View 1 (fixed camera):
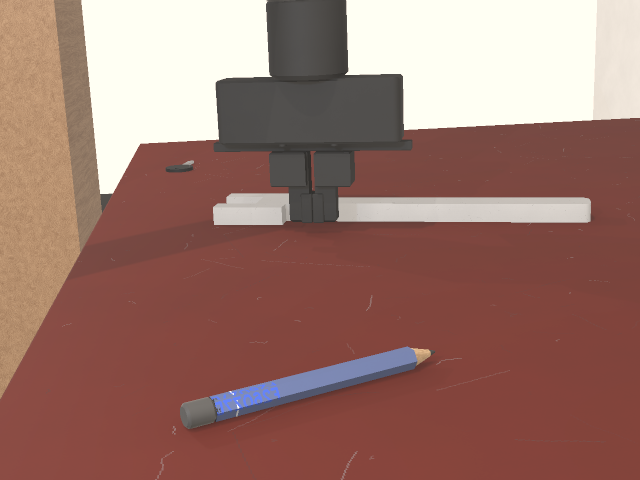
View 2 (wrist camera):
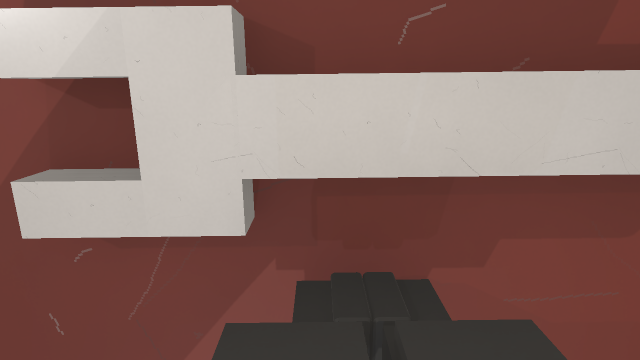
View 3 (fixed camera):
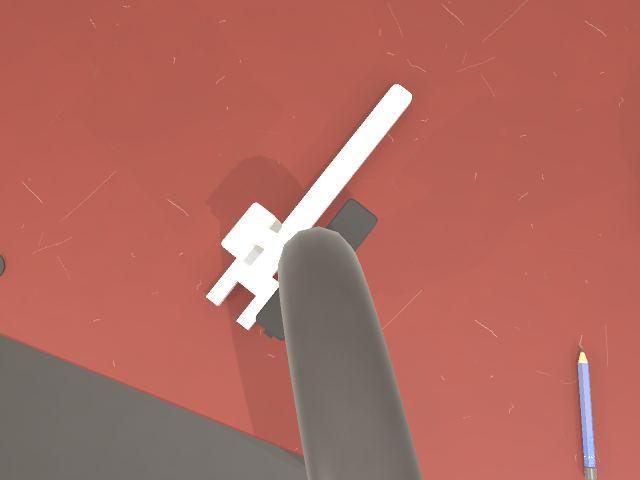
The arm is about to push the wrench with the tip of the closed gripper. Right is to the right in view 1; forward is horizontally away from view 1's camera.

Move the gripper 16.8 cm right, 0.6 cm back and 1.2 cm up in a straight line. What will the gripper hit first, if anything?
Nothing
